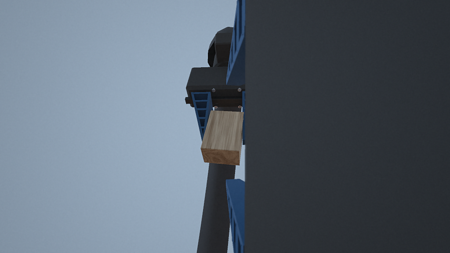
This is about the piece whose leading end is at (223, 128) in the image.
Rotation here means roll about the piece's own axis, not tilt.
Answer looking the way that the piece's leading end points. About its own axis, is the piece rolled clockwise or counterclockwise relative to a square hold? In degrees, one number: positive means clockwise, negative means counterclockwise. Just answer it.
-5
